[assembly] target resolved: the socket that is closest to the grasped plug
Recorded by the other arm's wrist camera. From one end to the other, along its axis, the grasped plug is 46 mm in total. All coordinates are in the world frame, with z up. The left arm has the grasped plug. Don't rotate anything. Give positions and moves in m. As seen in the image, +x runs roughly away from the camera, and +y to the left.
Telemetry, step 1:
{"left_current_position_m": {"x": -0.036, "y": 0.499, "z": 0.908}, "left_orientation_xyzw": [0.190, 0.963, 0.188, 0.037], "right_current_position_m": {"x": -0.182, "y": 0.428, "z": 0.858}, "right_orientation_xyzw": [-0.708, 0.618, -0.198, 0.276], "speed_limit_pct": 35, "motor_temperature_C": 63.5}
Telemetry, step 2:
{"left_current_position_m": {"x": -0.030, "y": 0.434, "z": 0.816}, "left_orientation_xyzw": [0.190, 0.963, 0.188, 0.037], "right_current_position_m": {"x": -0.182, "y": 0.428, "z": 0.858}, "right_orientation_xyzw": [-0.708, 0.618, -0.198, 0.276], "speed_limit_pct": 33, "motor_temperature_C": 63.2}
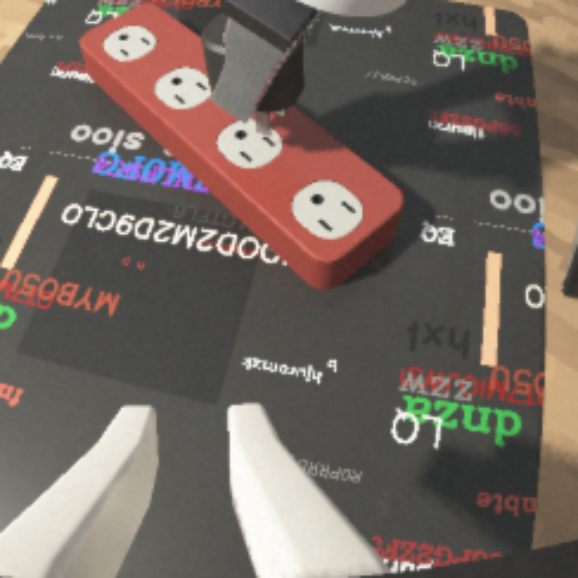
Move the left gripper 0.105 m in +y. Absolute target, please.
{"x": -0.030, "y": 0.539, "z": 0.816}
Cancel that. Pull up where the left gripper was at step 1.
{"x": -0.036, "y": 0.499, "z": 0.908}
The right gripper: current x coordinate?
-0.182 m
